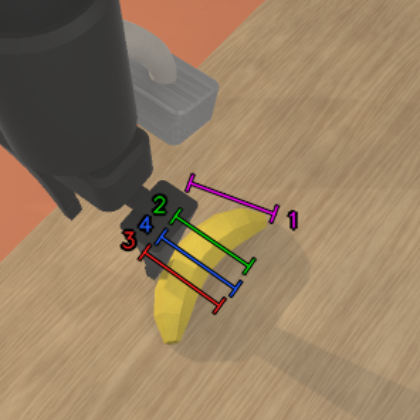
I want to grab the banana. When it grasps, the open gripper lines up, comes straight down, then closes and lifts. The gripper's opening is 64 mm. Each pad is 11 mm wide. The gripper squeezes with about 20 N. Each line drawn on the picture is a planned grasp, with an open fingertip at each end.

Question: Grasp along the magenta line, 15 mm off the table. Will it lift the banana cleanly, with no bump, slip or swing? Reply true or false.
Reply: false
